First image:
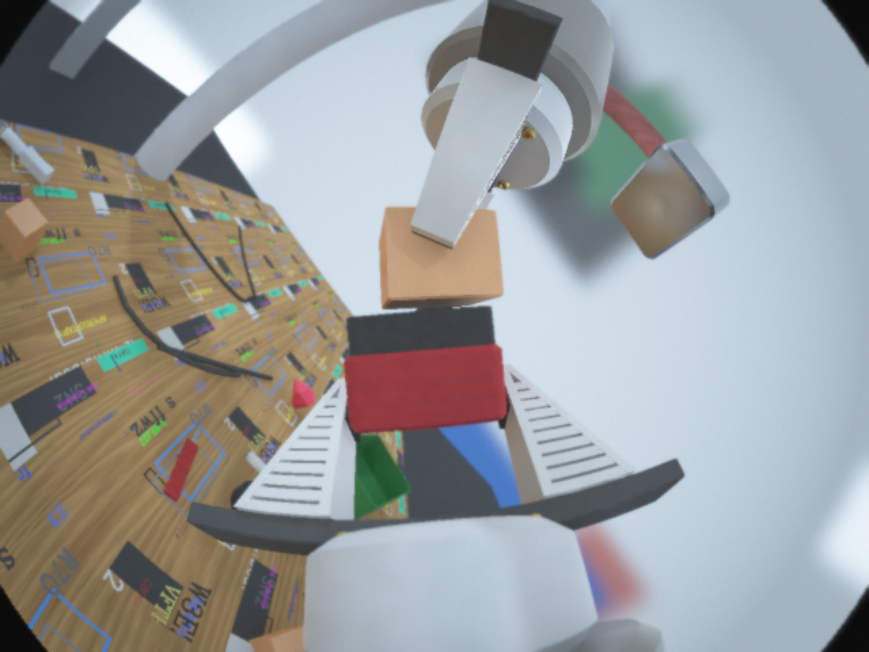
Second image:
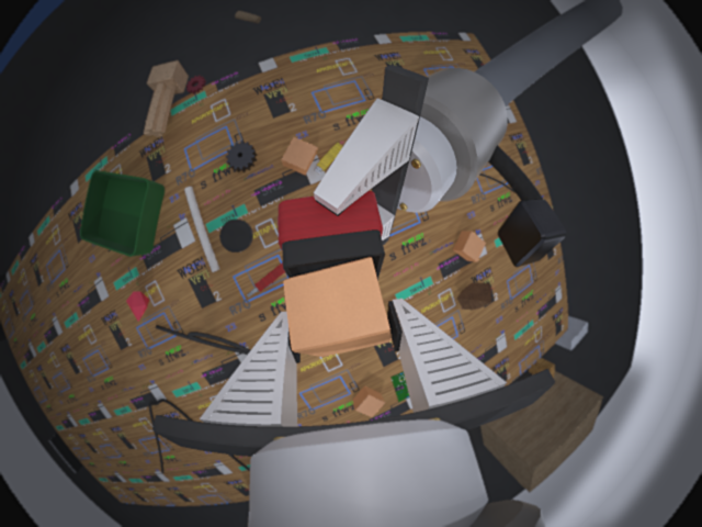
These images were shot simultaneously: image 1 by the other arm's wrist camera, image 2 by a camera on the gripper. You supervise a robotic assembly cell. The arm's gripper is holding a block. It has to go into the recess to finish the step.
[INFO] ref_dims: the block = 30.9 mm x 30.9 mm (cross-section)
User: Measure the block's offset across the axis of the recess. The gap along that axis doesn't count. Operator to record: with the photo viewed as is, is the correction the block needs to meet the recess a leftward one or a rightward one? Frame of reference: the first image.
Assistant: Leftward

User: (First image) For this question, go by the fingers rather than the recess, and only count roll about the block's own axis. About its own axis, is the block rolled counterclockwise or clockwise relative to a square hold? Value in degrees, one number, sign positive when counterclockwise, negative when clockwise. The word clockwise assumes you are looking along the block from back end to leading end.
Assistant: 11

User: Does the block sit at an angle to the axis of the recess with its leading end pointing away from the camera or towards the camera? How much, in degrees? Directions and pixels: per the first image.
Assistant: away, 3 degrees

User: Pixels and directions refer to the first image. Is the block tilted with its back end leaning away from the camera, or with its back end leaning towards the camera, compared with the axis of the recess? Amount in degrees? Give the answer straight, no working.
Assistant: towards, 3 degrees

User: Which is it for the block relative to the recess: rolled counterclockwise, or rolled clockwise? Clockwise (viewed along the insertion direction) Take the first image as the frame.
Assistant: counterclockwise

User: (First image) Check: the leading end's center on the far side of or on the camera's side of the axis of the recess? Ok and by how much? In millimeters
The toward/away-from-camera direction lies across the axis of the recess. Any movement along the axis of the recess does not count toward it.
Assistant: far side, 0.4 mm
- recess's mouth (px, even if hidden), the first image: (419, 317)
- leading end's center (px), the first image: (435, 303)
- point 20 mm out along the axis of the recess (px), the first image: (414, 253)
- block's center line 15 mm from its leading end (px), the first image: (432, 255)
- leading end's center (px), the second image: (336, 282)
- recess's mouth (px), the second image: (336, 278)
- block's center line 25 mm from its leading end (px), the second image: (349, 346)
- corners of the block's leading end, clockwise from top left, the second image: (285, 279), (369, 257), (376, 285), (312, 301)
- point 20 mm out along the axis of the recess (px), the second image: (343, 326)
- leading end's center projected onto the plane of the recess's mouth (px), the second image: (335, 273)
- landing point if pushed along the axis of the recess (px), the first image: (436, 316)

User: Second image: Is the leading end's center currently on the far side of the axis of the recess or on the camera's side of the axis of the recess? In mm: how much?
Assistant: camera's side, 5.2 mm

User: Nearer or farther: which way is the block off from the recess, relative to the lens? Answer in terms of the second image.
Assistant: Nearer
